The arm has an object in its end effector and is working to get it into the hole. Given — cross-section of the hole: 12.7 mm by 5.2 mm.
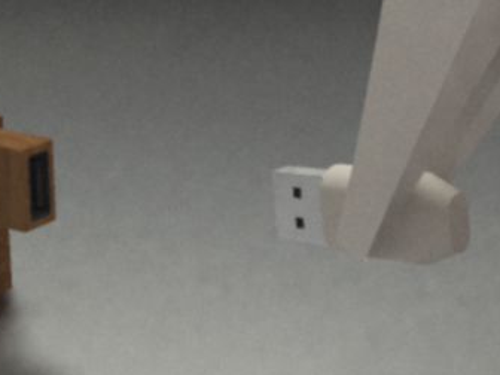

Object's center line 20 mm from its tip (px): x=373, y=212
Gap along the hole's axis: 57.1 mm
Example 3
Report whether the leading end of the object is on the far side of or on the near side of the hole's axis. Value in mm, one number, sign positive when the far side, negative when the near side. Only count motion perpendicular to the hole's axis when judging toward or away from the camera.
-3.4
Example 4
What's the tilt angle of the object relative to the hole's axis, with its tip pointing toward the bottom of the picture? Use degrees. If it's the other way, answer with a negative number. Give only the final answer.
+3
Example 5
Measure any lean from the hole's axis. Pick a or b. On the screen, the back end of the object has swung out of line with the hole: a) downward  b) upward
b
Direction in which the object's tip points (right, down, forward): [-0.66, -0.07, 0.75]
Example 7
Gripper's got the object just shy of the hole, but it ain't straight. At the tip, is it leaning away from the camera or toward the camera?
Away
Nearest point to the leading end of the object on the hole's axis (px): x=284, y=239
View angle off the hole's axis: 50°
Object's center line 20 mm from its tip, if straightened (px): x=384, y=222
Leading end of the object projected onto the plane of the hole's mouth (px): x=35, y=151
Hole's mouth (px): x=39, y=185
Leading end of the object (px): x=282, y=201
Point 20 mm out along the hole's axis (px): x=118, y=203
